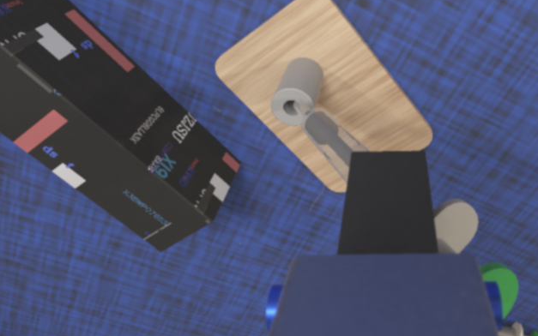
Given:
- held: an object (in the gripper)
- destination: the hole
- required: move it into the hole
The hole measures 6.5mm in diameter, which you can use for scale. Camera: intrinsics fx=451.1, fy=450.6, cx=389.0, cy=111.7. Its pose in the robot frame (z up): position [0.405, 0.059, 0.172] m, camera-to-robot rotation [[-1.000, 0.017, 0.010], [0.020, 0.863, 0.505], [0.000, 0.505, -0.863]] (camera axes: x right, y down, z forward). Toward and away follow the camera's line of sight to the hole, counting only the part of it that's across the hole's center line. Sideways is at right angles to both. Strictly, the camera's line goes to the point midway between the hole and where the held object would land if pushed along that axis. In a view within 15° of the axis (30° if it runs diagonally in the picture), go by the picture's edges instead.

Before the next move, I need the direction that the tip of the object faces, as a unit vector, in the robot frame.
[0.44, 0.16, -0.88]
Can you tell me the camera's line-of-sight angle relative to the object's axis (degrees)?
23°
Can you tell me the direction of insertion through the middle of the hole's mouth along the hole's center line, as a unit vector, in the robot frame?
[0.00, 0.00, -1.00]
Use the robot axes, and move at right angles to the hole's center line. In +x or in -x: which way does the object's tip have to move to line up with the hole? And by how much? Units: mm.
+x, 3.4 mm
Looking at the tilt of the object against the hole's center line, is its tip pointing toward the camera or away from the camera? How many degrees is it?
away, 20°
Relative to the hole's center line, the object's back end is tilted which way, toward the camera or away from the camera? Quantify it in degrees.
toward, 20°
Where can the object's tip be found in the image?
[299, 104]
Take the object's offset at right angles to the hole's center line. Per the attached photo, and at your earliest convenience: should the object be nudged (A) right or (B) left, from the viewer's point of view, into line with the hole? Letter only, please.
B
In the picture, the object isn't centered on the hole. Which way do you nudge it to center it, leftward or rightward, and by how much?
Leftward, 1.9 mm
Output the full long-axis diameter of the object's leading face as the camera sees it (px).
12 px
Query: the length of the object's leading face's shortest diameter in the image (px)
11 px
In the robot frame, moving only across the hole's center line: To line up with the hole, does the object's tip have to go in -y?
no
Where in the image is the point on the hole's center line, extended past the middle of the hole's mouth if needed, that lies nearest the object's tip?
[290, 112]
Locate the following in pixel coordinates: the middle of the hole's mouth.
[292, 107]
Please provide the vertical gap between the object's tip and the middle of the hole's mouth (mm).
3.0 mm
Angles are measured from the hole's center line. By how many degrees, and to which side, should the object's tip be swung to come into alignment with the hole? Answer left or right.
20 degrees, right
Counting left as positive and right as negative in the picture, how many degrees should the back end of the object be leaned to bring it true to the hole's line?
20°
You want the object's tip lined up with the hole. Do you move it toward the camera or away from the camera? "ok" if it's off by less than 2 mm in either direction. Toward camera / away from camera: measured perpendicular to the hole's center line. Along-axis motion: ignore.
away
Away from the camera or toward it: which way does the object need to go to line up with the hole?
away
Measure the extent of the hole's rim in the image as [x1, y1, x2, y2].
[283, 100, 301, 115]
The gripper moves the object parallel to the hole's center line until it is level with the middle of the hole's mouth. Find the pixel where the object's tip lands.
[300, 100]
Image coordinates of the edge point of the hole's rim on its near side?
[294, 100]
